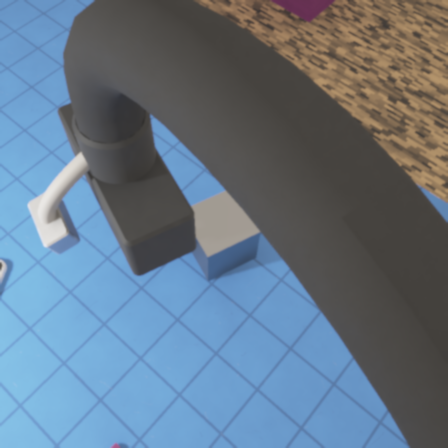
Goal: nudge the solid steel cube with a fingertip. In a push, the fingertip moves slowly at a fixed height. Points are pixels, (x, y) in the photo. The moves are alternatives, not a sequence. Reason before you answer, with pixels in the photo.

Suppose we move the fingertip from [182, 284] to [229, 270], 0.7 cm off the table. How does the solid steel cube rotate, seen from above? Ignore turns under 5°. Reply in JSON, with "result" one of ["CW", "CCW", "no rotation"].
Center of mass: [219, 235]
Looking along the push, its line passes 3.3 cm right of the center of mass.
Pushing on the right turns it counterclockwise.
Answer: {"result": "CCW"}

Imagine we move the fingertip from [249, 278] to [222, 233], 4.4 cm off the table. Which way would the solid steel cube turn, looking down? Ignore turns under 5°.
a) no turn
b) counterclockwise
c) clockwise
Center of mass: [219, 235]
The line of the push goes through the center of mass.
That leaves almost no lever to turn it.
Answer: a

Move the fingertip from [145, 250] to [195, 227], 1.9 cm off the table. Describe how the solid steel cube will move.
Center of mass: [219, 235]
Looking along the push, its line passes 2.8 cm left of the center of mass.
Pushing on the left turns it clockwise.
Answer: It slides, and turns clockwise by about 10° (seen from above).

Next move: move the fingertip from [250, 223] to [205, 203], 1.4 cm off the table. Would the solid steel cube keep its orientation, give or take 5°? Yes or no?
Center of mass: [219, 235]
Looking along the push, its line passes 3.8 cm right of the center of mass.
Pushing on the right turns it counterclockwise.
Answer: No
